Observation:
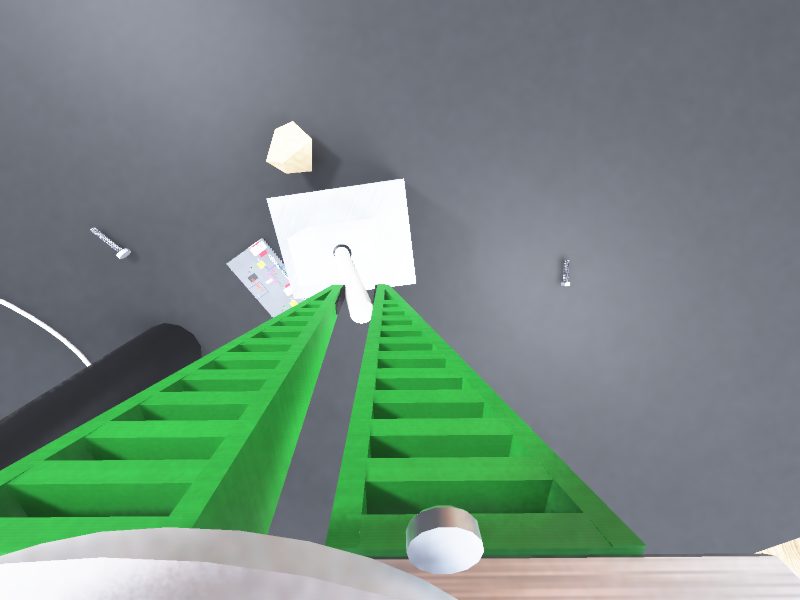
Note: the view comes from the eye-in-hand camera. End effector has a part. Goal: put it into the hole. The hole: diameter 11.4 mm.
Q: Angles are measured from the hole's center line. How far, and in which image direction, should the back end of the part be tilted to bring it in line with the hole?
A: 13.6° to the left

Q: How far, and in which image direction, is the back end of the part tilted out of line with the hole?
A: 13.6° to the right
